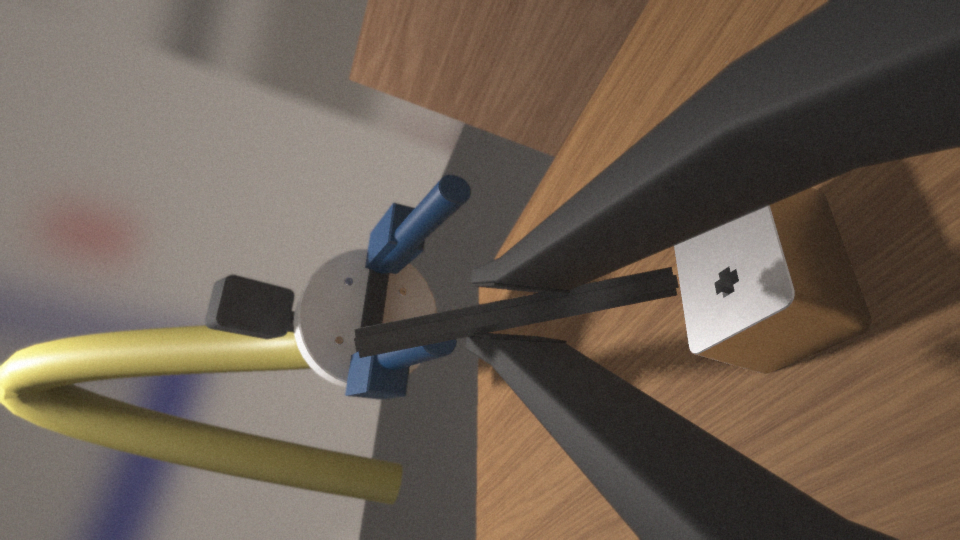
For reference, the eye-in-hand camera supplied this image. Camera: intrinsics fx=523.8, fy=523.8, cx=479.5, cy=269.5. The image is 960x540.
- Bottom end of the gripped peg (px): [672, 281]
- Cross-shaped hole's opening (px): [726, 282]
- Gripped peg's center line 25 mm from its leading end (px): [577, 299]
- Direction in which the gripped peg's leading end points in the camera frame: [0.98, -0.19, 0.01]
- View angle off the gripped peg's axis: 70 degrees
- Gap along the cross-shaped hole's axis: 18 mm
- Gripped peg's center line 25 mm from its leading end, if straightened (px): [588, 253]
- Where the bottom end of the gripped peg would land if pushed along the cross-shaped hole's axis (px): [727, 299]
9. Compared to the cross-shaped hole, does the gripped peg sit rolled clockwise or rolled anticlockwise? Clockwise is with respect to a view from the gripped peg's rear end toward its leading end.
Clockwise
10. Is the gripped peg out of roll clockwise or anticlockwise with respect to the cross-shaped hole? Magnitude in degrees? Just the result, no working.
30 degrees clockwise
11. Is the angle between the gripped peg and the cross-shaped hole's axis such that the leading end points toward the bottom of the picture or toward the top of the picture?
Up
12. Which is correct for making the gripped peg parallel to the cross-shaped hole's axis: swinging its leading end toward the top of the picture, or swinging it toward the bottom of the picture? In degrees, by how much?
29 degrees down
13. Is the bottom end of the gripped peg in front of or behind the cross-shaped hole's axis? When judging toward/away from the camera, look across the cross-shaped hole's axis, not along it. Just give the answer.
In front
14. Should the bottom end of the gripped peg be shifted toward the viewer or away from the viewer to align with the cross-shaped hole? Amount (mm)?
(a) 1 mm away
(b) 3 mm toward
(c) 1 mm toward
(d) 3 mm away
d
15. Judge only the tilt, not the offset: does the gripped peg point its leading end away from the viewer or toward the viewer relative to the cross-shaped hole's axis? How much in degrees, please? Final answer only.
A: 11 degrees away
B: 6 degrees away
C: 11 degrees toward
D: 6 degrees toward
C
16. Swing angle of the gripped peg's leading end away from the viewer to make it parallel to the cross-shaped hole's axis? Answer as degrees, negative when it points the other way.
11
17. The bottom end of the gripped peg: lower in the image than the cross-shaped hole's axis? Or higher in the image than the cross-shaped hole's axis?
Lower
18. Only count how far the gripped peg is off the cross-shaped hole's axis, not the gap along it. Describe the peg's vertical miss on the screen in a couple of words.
Too far down
